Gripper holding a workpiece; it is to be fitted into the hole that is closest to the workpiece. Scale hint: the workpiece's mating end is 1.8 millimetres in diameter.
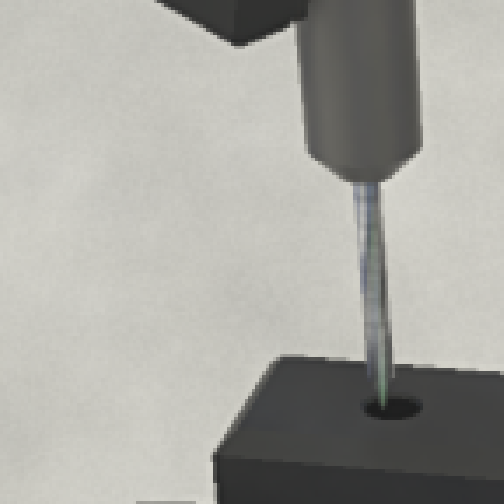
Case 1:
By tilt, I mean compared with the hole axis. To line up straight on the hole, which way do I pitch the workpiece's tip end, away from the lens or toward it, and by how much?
Toward the lens, 2°
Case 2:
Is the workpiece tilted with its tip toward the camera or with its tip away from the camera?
It's tilted 2° with its tip away from the camera.
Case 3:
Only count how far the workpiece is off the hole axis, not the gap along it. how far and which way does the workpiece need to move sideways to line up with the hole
0.6 mm right
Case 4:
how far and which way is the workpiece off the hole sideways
0.6 mm left
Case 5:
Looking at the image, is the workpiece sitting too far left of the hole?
Yes
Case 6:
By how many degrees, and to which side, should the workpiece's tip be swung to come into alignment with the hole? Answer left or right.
2 degrees, left
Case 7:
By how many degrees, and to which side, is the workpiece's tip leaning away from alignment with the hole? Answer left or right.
2 degrees, right
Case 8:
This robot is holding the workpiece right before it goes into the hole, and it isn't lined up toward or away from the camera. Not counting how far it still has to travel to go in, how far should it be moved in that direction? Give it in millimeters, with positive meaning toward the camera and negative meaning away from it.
-2.9 mm
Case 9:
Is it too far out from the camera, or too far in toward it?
Too far in toward the camera, 2.9 mm.
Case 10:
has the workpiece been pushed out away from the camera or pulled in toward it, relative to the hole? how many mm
pulled in toward the camera, 2.9 mm
